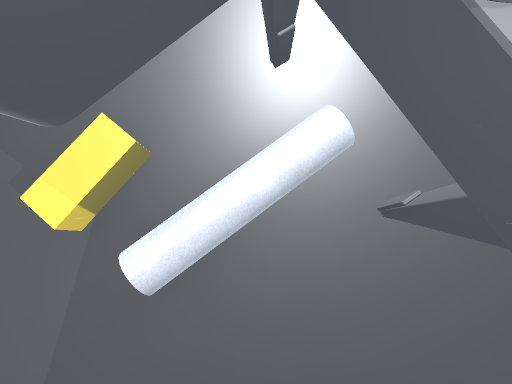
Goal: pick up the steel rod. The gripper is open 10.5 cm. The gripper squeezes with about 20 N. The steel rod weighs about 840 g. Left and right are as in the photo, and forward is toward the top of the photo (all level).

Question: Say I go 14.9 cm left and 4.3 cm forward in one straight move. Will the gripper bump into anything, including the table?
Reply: Yes.
